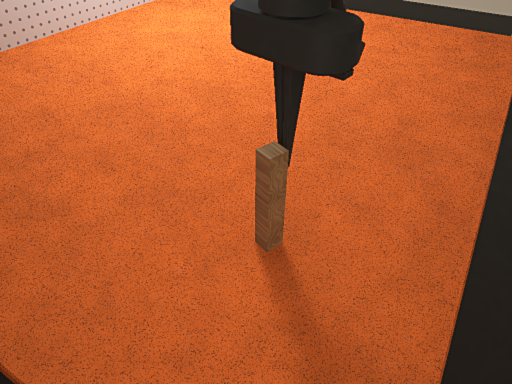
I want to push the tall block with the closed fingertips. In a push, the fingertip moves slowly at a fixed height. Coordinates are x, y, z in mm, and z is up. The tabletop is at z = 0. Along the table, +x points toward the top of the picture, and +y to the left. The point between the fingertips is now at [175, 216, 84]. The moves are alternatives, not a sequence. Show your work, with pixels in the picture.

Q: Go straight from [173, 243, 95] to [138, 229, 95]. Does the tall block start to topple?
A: Center of mass: [270, 200]
Path: [259, 159] to [272, 179]
The push is 95 mm up, and the edge of the base is 12 mm past the center of mass.
Tipping takes table friction over about 0.1, and most tables have more.
Answer: Yes

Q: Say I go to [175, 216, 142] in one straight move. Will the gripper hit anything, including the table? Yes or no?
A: Path of the gripper's tip: [283, 167] to [286, 120]
Height above the table: 84 mm to 142 mm
Nothing is in the way.
Answer: No

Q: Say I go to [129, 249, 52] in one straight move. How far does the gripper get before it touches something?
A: Path of the gripper's tip: [283, 167] to [252, 217]
Height above the table: 84 mm to 52 mm
After 16 mm, a finger hits the tall block at [275, 141].
Answer: About 16 mm
